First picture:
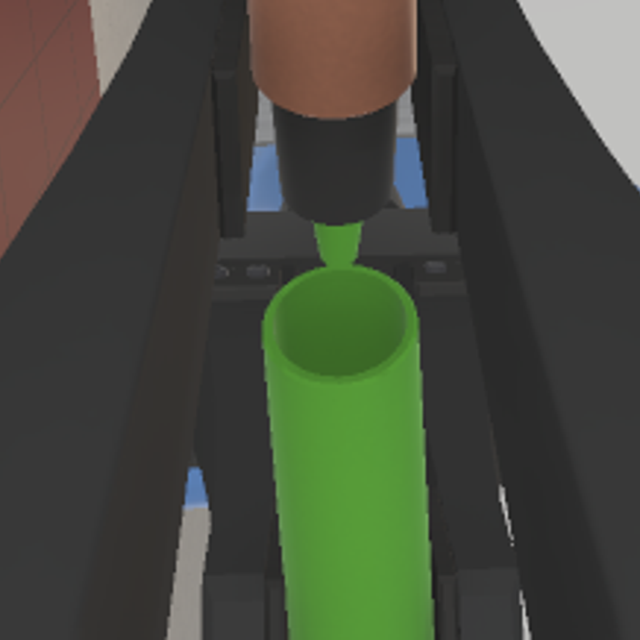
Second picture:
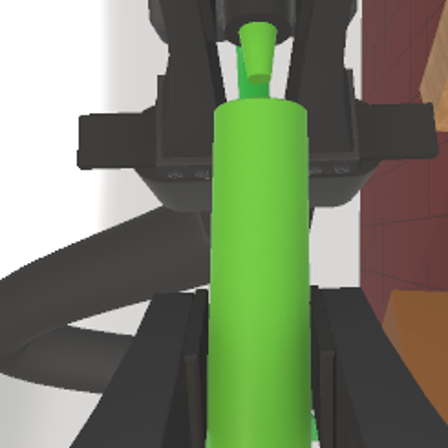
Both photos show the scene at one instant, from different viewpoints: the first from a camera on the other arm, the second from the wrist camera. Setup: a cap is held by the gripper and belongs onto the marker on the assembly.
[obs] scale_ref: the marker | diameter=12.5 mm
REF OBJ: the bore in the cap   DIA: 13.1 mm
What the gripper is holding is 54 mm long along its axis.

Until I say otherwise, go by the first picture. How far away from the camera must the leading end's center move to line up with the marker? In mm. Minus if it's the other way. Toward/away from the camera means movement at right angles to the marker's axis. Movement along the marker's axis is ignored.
4
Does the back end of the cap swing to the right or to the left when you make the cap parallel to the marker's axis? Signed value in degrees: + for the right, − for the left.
-2
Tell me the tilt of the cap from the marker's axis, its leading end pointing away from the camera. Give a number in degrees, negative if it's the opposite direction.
5
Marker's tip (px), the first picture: (338, 252)
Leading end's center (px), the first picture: (339, 319)
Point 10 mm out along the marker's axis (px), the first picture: (340, 330)
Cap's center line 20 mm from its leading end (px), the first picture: (351, 488)
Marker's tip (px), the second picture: (259, 79)
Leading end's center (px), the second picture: (260, 112)
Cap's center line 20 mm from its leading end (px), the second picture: (260, 234)
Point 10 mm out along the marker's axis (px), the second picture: (261, 137)
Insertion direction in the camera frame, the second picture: [-0.03, -0.95, 0.33]
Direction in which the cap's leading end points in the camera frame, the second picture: [0.01, -0.97, 0.24]
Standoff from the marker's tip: 4 mm
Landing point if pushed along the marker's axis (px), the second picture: (259, 90)
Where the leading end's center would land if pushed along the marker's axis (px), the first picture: (338, 287)
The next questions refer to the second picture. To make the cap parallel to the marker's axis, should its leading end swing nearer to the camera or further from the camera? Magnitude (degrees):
5° further
